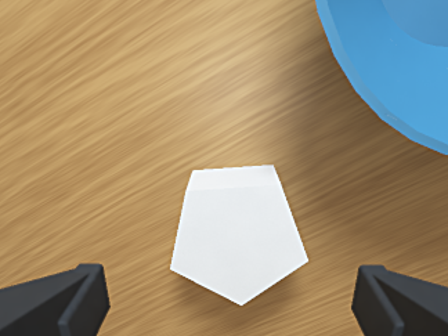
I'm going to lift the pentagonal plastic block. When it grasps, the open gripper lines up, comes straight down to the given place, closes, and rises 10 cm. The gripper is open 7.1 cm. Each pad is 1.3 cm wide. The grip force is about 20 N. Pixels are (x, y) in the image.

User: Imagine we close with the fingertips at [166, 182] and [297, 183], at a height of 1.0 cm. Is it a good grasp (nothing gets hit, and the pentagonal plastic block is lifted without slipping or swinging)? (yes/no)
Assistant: yes
